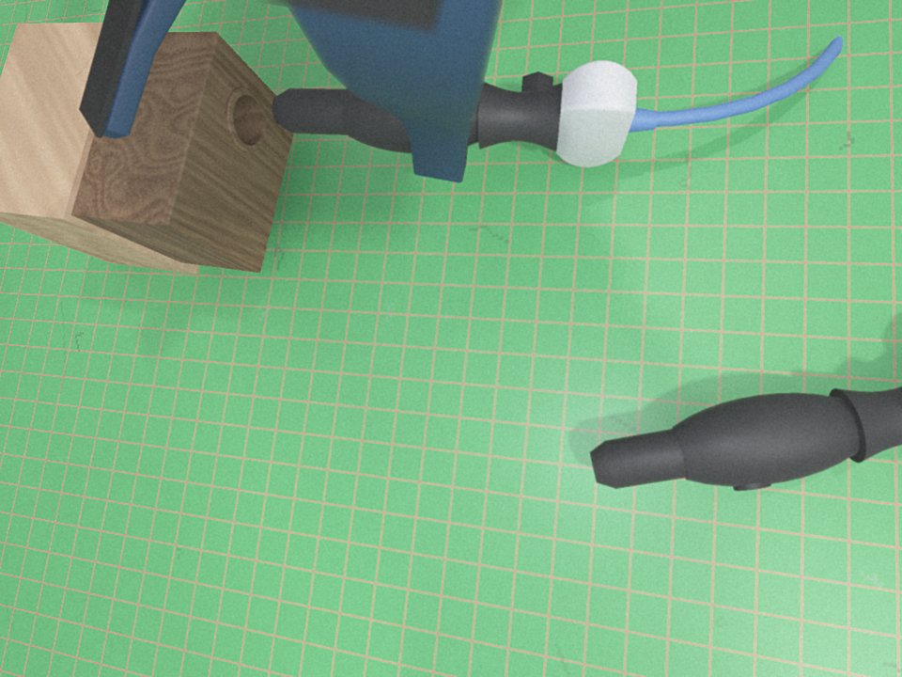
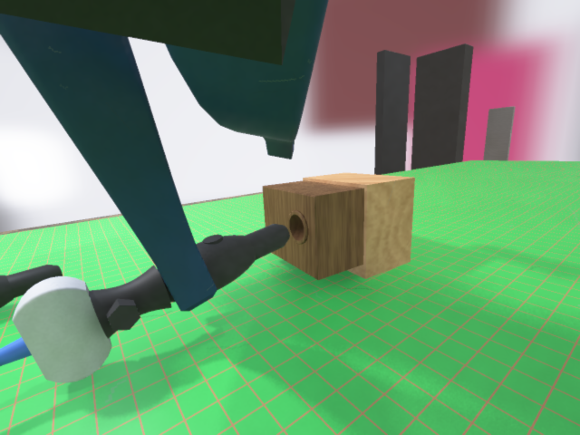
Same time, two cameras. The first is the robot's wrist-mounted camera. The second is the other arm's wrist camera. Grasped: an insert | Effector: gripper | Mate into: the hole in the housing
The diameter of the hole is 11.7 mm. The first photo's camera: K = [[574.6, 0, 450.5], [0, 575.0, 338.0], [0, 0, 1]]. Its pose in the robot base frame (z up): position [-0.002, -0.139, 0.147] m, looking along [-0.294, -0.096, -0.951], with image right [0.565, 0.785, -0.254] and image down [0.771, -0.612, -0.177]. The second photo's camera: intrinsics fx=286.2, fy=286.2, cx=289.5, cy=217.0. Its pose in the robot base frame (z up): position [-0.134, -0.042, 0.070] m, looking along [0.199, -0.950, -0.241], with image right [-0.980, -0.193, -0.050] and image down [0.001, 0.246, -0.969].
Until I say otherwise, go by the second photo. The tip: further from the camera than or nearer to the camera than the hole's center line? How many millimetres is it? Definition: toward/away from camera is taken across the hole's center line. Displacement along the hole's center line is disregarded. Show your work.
The second photo: tip at (284, 232), hole at (296, 227)
The first photo: tip at (278, 110), hole at (248, 120)
Let g be the gap along the axis, d the offset away from the second photo's camera, and s the offset downward in the second photo
s ≈ 0.9 mm
In the second photo it looks 5.1 mm out along the axis: 0.86 g + 0.52 d = 5.1
In the first photo it looks -2.5 mm across the axis (down is positive): 0.99 d + 0.17 s = -2.5
Solving: g = 7.6 mm, d = -2.7 mm
=> Nearer, 2.7 mm
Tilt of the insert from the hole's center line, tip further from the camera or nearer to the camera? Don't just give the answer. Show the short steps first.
If it were straight, the insert would be seen about 61° from end-on
It's seen about 59° from end-on
Its back end leans 61 - 59 = 2° nearer to the camera, so its tip points further from the camera
=> Further
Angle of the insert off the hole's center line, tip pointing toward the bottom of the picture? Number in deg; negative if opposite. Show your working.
Tip at (284, 232)
50 mm back along its center line: (160, 287)
If it were straight, that would be at (152, 262)
The difference has a component of 25.5 px toward the bottom of the picture
At about 3.13 px/mm, that's 25.5 / 3.13 = 8.1 mm
Its back end leans asin(8.1 / 50) = 9° that way, so its tip points toward the top of the picture
=> -9
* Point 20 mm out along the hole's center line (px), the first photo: (321, 123)
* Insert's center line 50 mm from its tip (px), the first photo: (483, 116)
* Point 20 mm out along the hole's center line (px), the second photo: (254, 237)
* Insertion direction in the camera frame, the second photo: [0.85, -0.17, 0.51]
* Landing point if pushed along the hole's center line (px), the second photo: (300, 228)
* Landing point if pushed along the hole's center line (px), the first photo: (251, 109)
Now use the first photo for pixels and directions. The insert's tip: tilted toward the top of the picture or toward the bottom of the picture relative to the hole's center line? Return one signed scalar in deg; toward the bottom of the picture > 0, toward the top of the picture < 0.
1
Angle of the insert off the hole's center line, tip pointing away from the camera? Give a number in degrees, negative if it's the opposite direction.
-10
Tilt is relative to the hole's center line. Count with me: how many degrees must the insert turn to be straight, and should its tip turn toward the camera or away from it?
10 degrees, away from the camera.
